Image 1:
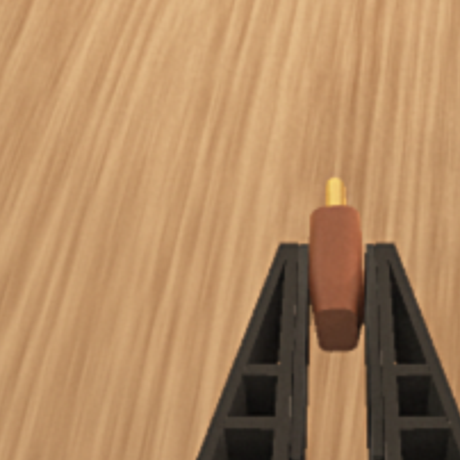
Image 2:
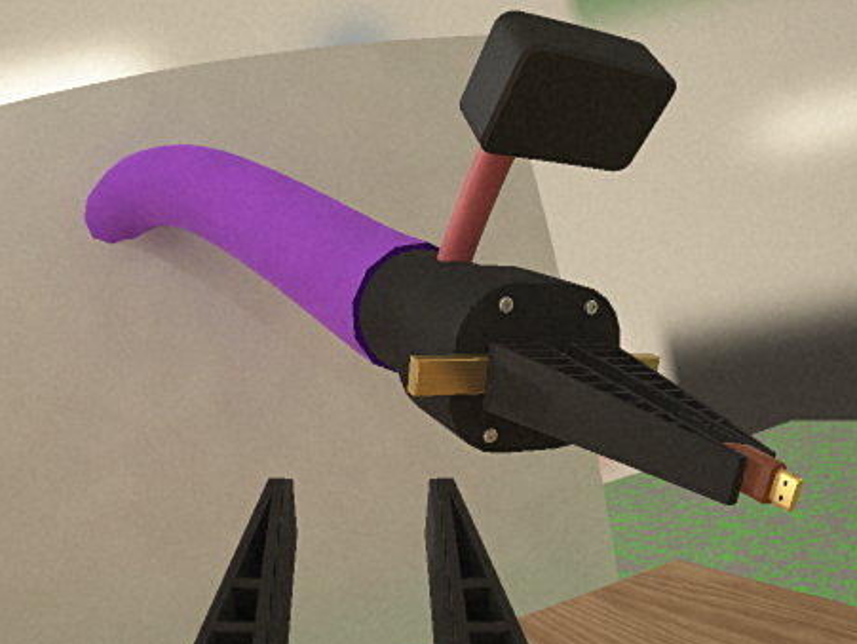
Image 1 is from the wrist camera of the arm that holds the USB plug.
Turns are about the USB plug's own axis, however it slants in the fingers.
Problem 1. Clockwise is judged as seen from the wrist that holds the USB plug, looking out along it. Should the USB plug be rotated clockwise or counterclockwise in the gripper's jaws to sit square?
clockwise
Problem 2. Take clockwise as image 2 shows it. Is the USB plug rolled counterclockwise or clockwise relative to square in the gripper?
clockwise
